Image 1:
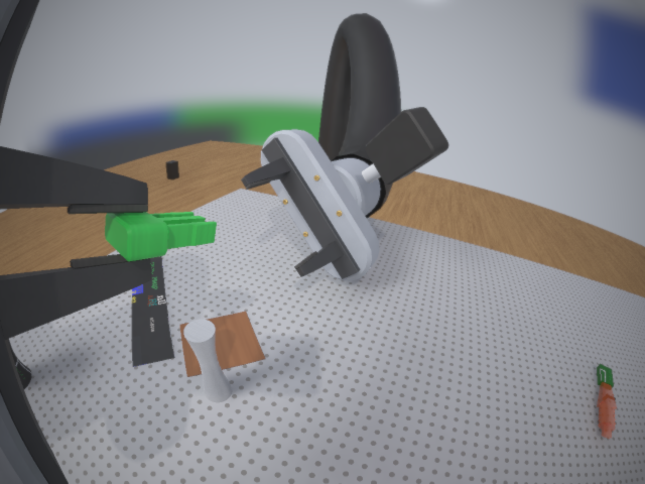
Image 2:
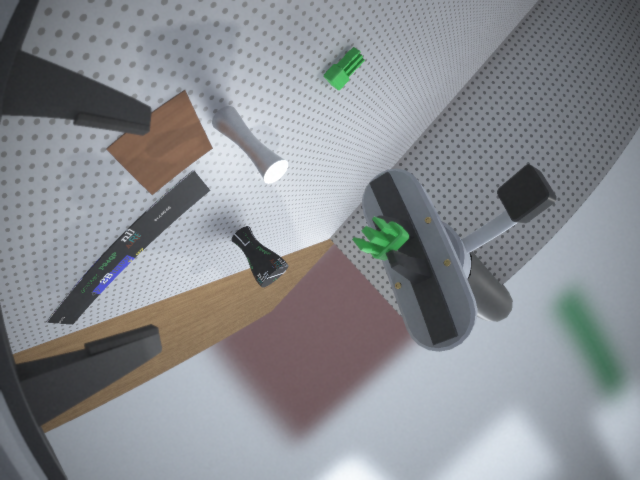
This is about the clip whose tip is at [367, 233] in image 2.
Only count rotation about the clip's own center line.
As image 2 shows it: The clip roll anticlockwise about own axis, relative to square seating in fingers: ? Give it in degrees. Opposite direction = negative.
18
